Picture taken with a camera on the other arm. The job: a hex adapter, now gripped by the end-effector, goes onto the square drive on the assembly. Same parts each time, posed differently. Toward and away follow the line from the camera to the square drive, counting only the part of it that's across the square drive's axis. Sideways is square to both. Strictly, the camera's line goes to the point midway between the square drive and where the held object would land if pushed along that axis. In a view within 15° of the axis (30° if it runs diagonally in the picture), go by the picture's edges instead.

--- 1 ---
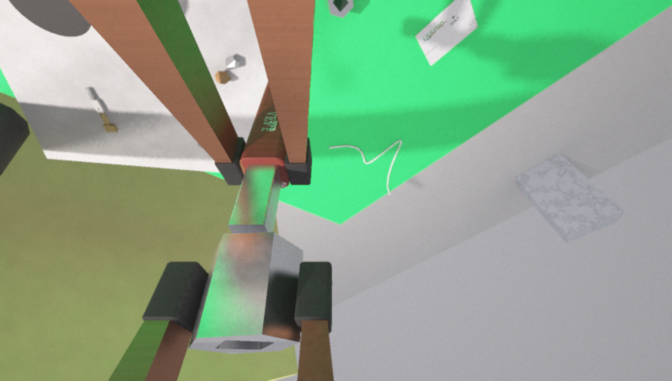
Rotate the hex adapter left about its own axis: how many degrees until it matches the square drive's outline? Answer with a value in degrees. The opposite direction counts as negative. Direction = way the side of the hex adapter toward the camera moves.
+30.3
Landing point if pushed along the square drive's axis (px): [262, 234]
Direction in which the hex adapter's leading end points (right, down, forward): [-0.05, -0.77, 0.63]

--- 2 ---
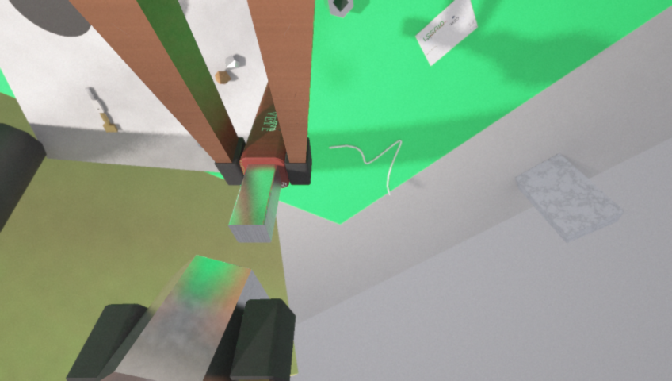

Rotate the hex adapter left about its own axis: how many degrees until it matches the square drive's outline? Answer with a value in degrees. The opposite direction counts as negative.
-14.0

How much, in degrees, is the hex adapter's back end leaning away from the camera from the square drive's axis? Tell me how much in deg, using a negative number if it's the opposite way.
-12.9

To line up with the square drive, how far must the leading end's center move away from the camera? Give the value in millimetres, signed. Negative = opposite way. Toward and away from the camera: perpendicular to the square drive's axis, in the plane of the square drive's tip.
+0.8
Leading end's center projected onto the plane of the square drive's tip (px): [239, 230]
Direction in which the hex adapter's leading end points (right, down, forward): [0.09, -0.56, 0.82]

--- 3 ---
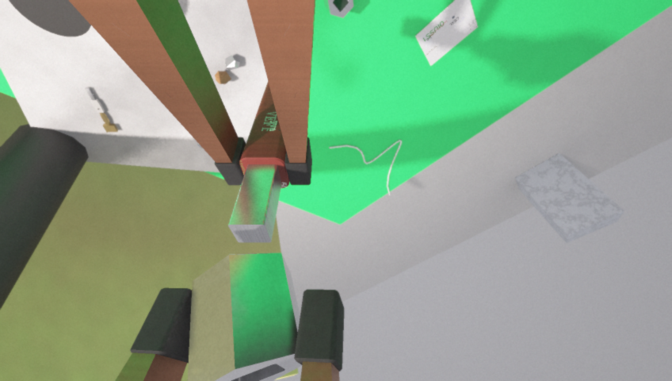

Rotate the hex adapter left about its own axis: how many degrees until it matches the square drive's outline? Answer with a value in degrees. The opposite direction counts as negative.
-2.8

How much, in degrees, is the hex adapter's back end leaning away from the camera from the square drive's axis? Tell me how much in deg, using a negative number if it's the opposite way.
-8.3
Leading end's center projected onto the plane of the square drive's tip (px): [255, 234]
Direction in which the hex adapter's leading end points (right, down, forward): [-0.31, -0.71, 0.63]

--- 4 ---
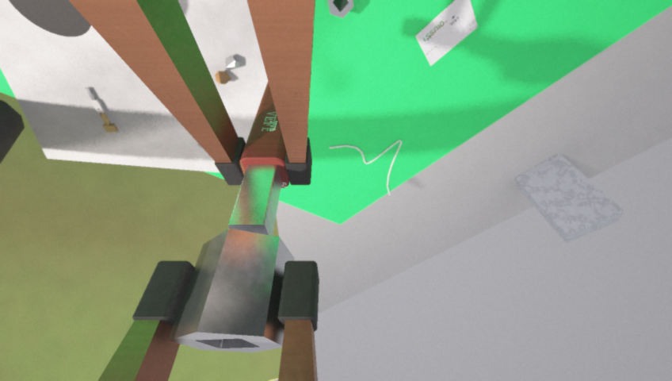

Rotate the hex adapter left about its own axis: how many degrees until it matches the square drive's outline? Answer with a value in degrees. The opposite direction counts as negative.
-10.3

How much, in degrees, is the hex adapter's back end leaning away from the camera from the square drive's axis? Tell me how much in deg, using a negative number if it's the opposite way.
0.0
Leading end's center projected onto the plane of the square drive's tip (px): [254, 234]
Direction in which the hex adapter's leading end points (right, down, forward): [0.00, -0.77, 0.64]
